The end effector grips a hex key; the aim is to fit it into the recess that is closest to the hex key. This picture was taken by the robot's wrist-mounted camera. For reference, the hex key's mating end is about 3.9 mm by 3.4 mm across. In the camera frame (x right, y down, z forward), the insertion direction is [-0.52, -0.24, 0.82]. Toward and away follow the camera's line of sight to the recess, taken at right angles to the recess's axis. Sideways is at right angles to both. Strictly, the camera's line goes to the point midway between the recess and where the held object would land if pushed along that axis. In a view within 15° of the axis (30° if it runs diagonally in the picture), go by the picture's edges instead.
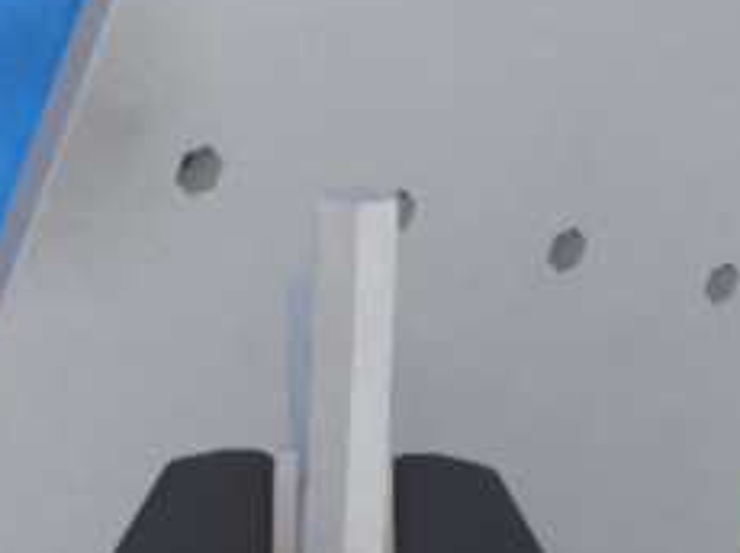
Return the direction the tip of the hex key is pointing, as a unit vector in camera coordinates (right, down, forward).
[-0.05, -0.06, 1.00]
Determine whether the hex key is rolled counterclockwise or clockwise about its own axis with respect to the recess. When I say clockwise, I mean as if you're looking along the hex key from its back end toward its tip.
counterclockwise
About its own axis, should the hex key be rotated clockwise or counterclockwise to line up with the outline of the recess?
clockwise
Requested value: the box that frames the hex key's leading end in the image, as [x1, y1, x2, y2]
[285, 273, 337, 328]
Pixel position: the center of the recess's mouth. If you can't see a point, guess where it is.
(199, 170)
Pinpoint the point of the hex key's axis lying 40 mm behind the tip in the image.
(332, 514)
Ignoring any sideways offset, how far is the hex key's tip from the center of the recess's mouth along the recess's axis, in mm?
21.8 mm
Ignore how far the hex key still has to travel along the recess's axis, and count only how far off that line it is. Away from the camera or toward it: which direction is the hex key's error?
Toward the camera.
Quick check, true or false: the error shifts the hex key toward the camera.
True
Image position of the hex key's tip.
(311, 300)
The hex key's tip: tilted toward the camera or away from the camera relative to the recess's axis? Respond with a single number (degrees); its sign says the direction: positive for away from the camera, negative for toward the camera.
29
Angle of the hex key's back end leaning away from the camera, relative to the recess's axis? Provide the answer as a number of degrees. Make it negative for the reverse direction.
-29
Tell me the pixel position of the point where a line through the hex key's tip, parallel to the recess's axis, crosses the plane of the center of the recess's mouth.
(163, 180)
